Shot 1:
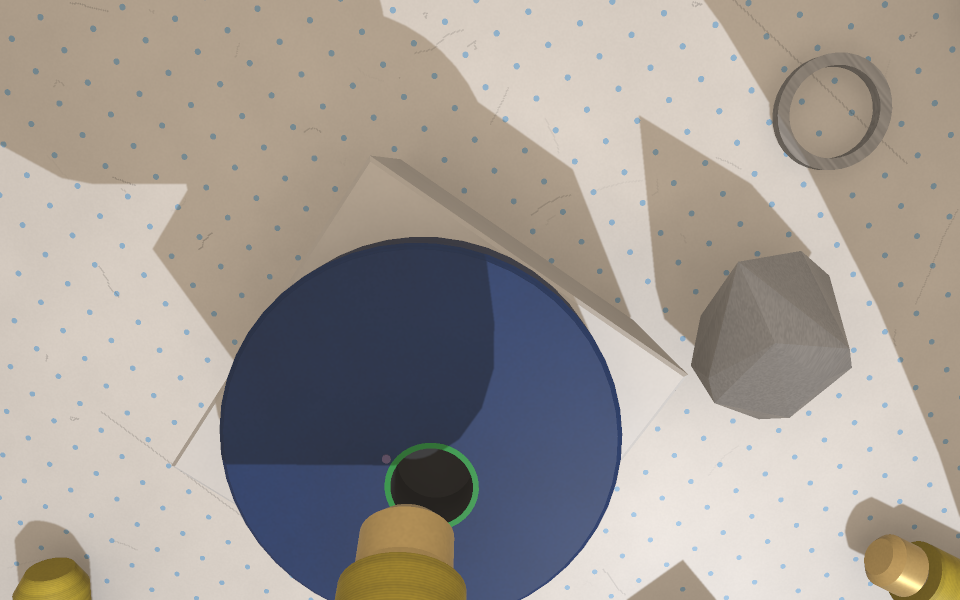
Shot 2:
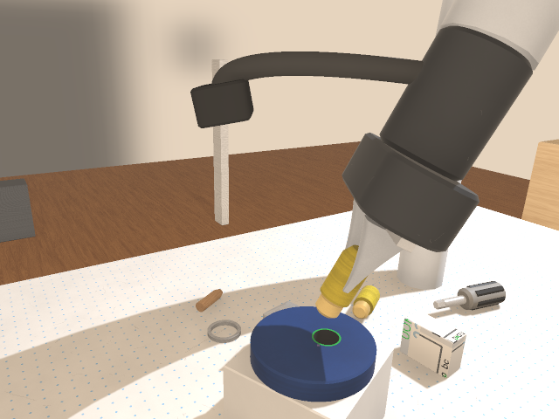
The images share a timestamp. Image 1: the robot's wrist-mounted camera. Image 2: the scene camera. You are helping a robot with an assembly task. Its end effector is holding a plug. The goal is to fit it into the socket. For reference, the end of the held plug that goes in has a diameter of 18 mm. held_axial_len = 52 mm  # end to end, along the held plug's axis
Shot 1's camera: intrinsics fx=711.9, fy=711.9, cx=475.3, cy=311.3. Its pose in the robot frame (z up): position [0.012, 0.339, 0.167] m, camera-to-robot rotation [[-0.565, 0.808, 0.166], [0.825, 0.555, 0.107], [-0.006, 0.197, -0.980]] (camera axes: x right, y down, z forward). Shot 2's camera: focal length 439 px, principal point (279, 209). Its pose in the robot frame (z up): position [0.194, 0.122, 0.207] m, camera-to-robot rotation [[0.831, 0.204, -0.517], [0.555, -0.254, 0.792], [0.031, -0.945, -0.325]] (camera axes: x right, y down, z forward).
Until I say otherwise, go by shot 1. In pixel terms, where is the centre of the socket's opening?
(431, 487)

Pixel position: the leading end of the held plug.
(408, 524)

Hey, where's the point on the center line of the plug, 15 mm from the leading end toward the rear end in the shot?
(401, 595)

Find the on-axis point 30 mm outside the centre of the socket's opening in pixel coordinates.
(420, 558)

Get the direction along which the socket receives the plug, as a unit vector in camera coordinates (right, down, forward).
[0.01, -0.20, 0.98]

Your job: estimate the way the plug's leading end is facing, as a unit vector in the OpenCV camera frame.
[0.00, -0.60, 0.80]

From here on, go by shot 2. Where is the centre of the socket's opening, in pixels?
(326, 337)

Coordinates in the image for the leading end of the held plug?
(324, 312)

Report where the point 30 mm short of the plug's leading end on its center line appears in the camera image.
(346, 278)

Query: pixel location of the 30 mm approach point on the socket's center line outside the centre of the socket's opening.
(329, 300)

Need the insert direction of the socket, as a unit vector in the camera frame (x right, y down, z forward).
[-0.03, 0.95, 0.32]

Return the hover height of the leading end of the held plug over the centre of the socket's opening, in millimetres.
22.6 mm

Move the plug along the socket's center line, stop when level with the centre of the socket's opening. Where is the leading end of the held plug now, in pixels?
(322, 339)

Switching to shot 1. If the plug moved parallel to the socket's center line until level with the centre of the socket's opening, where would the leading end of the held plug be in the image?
(418, 475)

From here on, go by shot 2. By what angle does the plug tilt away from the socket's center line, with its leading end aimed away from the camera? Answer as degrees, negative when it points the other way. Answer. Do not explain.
-4

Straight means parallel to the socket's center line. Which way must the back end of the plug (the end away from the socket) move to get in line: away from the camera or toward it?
Toward it

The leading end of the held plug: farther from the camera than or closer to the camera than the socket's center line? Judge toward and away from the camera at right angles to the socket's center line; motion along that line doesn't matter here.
closer

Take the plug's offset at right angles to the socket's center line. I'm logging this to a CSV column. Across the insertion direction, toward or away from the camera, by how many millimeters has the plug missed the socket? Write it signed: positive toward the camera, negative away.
3.4

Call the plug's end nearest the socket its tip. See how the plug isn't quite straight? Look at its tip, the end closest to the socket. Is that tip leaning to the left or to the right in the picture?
Left

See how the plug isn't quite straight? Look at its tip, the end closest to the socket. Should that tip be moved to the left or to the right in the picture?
Right
